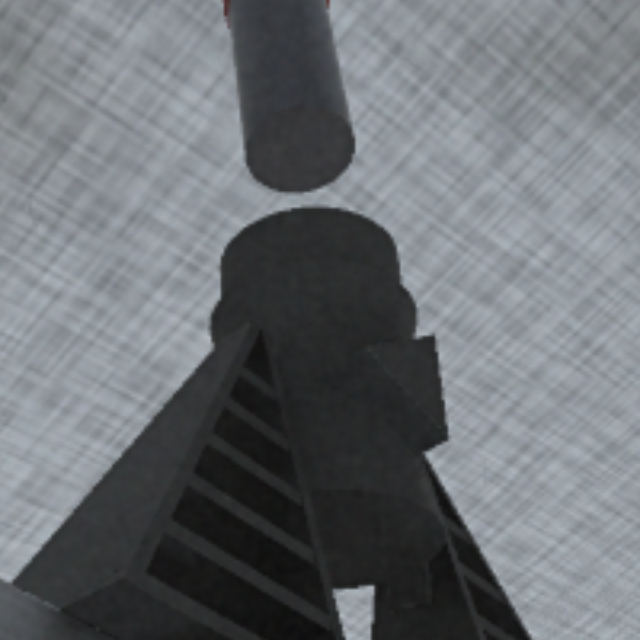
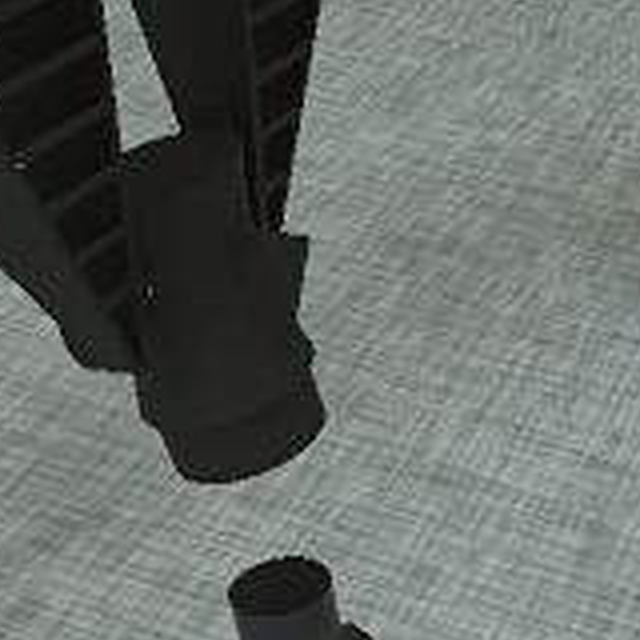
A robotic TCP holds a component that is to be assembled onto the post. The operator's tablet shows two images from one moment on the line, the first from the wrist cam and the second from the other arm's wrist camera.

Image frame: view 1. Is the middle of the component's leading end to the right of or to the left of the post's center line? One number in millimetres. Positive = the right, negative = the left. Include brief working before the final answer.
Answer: Leading end at (308, 263), post at (300, 150)
Gap along the axis ≈ 23.4 mm
Pushed straight on, it lands at (290, 145)
Its miss has a component of 8.6 px to the left
Scale that way ≈ 7.25 px/mm
Offset = 8.6 / 7.25 = 1.2 mm
=> -1.2

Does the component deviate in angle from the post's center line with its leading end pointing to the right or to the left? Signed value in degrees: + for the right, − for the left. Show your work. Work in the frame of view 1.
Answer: Leading end at (308, 263)
30 mm back along its center line: (322, 472)
If it were straight, that would be at (337, 453)
The difference has a component of 18.0 px to the left
At about 9.01 px/mm, that's 18.0 / 9.01 = 2.0 mm
Its tail end leans asin(2.0 / 30) = 4° that way, so its leading end points to the right
=> +4

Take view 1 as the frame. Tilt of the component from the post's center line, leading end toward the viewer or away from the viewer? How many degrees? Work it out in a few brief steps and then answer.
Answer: Leading end at (308, 263)
30 mm back along its center line: (322, 472)
If it were straight, that would be at (337, 453)
The difference has a component of 18.3 px away from the viewer
At about 5.26 px/mm, that's 18.3 / 5.26 = 3.5 mm
Its tail end leans asin(3.5 / 30) = 7° that way, so its leading end points toward the viewer
=> Toward, 7°

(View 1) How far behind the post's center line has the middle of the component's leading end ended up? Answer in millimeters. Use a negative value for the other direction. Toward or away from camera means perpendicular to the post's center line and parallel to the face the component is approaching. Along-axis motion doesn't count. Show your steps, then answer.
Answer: View 1: leading end at (308, 263), post at (300, 150)
View 2: leading end at (250, 439), post at (279, 585)
Let g be the gap along the axis, d the offset away from view 1's camera, and s the offset to the right in view 1
s ≈ -1.2 mm
In view 1 it looks 14.0 mm out along the axis: 0.64 g + 0.77 d = 14.0
In view 2 it looks 20.5 mm out along the axis: 0.84 g - 0.18 d - 0.51 s = 20.5
Solving: g = 23.4 mm, d = -1.3 mm
=> -1.3
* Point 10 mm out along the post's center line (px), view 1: (307, 198)
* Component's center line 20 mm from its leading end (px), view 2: (199, 310)
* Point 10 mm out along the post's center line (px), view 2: (265, 528)
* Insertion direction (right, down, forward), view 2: [0.18, 0.76, 0.62]
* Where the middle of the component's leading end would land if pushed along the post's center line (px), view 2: (283, 579)

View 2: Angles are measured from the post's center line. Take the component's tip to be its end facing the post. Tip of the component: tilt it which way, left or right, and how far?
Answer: 8° to the left

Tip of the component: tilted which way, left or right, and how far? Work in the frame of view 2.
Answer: 8° to the right

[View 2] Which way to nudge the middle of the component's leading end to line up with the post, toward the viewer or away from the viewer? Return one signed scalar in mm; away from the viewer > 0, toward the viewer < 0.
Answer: -1.5
